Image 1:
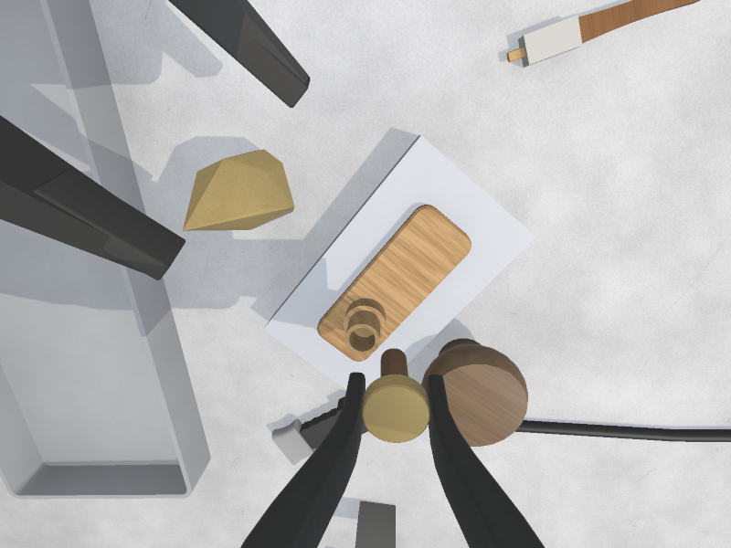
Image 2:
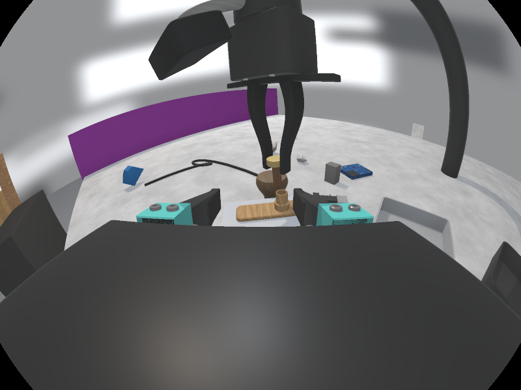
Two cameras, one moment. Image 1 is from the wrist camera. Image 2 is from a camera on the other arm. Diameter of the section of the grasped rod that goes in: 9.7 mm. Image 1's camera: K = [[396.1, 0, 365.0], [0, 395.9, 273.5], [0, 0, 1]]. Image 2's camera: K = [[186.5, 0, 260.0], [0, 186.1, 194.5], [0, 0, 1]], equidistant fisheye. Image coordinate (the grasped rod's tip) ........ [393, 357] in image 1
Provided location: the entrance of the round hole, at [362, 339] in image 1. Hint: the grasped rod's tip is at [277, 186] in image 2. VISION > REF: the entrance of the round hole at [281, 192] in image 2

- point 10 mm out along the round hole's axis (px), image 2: [281, 184]
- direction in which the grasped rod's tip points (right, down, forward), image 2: [0.11, 0.85, 0.52]
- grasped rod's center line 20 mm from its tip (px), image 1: [394, 388]
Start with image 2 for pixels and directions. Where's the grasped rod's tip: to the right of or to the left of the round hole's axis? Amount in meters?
0.004 m left
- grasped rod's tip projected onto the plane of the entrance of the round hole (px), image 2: [277, 186]
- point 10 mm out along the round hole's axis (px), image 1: [359, 353]
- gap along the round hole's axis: 0.000 m
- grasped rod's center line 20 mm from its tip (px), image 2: [276, 170]
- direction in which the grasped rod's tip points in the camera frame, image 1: [0.05, -0.30, 0.95]
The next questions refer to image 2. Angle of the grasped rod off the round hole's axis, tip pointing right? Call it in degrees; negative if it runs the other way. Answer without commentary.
2
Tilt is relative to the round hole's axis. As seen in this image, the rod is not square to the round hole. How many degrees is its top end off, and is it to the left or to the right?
2 degrees, to the left
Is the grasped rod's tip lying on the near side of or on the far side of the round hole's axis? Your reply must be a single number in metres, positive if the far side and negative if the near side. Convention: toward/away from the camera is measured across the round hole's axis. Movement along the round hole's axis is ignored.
0.013
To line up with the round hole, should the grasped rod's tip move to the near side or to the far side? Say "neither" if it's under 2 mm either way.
near side
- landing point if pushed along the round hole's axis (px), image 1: [393, 357]
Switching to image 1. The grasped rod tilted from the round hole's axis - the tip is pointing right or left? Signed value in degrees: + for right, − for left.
-1
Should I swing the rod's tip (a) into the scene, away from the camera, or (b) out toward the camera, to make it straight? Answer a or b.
b
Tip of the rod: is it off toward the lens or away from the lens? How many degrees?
Away from the lens, 2°
